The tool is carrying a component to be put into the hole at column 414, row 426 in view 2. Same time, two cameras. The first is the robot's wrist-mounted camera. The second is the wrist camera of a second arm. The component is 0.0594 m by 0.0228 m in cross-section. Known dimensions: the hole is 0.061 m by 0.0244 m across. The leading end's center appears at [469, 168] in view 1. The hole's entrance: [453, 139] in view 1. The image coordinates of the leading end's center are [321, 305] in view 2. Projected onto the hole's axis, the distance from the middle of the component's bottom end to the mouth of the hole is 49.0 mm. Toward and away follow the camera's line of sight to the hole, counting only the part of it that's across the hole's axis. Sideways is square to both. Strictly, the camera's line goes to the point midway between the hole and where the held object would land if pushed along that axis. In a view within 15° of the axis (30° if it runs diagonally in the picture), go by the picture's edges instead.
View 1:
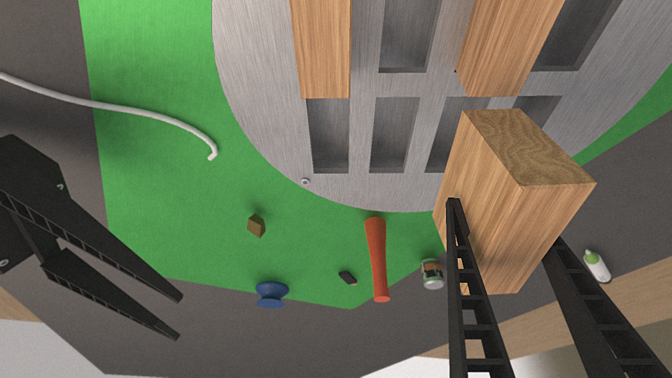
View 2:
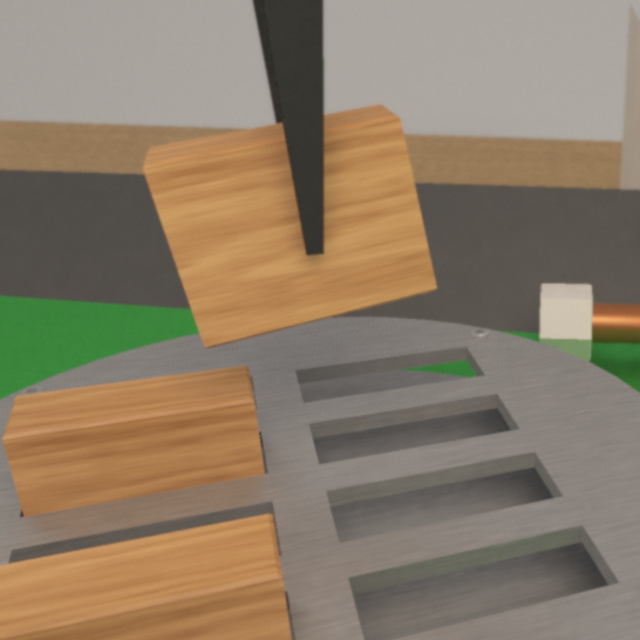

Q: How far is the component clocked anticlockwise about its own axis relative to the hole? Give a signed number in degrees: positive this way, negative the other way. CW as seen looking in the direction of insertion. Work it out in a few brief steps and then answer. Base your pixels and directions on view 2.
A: Across its leading end, its midline runs from [208, 333] to [425, 279]
Matched to the hole, that would run from [208, 334] to [425, 279]
So it's rolled about 1° clockwise
Answer: -1
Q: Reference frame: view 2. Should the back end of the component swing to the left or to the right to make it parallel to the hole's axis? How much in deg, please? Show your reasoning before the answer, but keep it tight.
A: Leading end at [321, 305]
30 mm back along its center line: [291, 197]
If it were straight, that would be at [310, 197]
The difference has a component of 19.3 px to the left
At about 4.12 px/mm, that's 19.3 / 4.12 = 4.7 mm
Its back end leans asin(4.7 / 30) = 9° that way, so its leading end points to the right
Answer: right, 9°
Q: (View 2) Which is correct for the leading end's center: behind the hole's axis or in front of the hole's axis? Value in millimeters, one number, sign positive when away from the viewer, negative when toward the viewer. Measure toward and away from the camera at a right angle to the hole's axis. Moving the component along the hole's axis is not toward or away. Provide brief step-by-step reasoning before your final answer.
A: View 2: leading end at [321, 305], hole at [414, 426]
View 1: leading end at [469, 168], hole at [453, 139]
Let g be the gap along the axis, d the offset away from view 2's camera, and s the offset to the right in view 2
s ≈ -23.6 mm
In view 2 it looks 34.1 mm out along the axis: 0.86 g + 0.51 d + 0.02 s = 34.1
In view 1 it looks 2.1 mm across the axis (right is positive): 0.8 d - 0.6 s = 2.1
Solving: g = 49.1 mm, d = -15.1 mm
Answer: -15.1
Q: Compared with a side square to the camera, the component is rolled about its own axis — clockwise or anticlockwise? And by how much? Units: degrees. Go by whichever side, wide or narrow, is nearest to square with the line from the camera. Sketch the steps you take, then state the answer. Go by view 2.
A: Across its leading end, its midline runs from [208, 333] to [425, 279]
Square to the camera, that would run from [208, 332] to [426, 280]
So it's rolled about 1° anticlockwise
Answer: anticlockwise, 1°
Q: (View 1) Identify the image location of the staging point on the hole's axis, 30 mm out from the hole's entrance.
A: [466, 174]
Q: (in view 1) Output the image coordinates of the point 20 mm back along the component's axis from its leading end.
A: [487, 198]
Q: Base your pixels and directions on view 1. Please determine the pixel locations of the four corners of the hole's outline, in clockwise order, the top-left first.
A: [446, 96], [491, 96], [459, 172], [424, 172]
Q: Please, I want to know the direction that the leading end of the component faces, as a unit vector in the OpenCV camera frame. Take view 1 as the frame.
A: [-0.06, -0.67, 0.74]
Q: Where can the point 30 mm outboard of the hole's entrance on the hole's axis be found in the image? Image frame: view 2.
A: [409, 339]
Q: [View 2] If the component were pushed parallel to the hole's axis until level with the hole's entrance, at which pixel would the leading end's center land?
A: [336, 460]
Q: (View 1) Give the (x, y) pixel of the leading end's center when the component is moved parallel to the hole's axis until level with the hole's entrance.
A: [445, 104]
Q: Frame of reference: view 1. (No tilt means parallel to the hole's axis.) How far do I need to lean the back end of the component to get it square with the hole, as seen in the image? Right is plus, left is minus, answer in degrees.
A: -7°
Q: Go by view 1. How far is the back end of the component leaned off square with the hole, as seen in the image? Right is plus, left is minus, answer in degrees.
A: 7°
